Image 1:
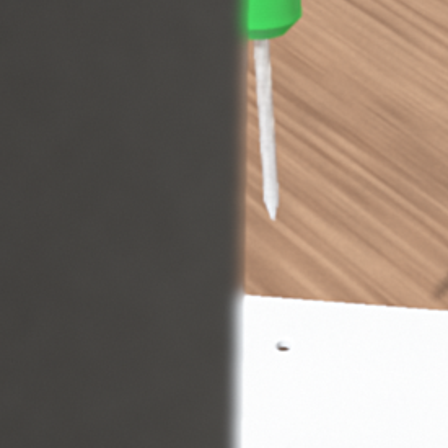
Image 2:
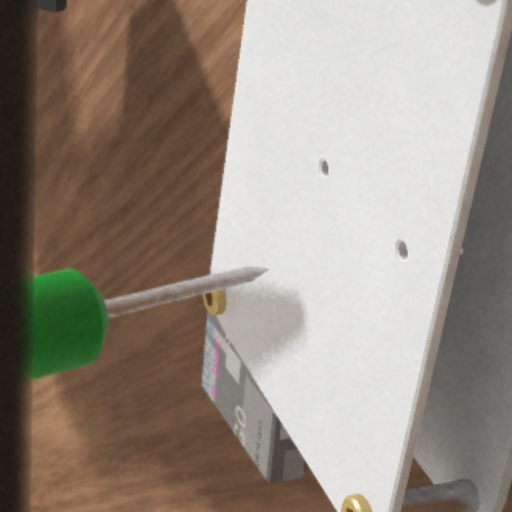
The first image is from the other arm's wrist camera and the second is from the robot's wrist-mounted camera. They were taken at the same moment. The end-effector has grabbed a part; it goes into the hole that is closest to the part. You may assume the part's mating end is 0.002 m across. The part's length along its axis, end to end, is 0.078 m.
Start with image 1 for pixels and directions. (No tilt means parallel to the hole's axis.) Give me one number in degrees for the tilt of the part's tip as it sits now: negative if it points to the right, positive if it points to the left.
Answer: -2°

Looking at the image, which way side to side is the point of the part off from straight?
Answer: Right

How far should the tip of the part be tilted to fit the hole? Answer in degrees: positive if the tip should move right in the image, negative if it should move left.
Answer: -2°

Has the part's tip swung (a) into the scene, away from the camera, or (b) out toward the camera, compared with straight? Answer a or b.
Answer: b

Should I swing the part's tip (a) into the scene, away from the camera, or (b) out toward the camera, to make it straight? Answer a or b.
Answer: a

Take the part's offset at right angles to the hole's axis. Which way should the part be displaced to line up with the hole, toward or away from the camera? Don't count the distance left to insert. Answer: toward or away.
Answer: toward

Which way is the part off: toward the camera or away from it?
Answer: Away from the camera, 2.6 mm.

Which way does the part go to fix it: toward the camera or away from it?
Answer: Toward the camera, 2.6 mm.

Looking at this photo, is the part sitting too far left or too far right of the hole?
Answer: It's sitting too far left.
